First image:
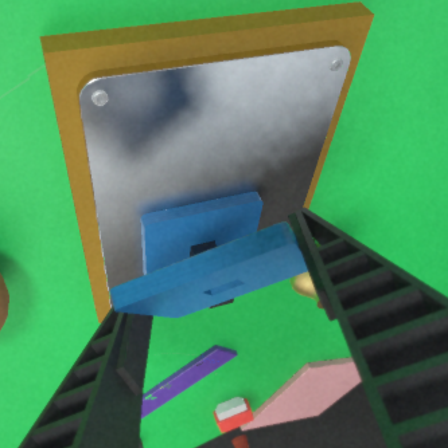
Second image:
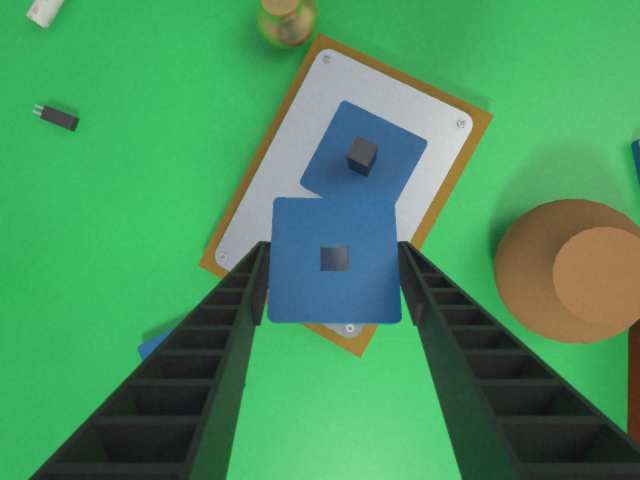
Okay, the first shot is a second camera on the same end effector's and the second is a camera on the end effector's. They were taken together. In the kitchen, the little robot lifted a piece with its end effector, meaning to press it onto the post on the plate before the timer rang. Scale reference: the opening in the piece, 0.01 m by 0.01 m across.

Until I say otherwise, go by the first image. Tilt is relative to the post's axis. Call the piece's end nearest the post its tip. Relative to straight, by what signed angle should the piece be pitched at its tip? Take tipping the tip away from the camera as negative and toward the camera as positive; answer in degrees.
-20°

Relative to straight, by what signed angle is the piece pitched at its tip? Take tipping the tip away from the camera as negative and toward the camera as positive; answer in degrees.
+20°

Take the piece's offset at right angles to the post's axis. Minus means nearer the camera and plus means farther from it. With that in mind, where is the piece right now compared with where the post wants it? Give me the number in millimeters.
-44.8 mm

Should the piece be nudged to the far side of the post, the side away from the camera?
Yes

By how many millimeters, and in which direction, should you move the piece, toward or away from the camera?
44.8 mm away from the camera

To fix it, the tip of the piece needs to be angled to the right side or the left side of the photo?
It needs to be angled to the left side.
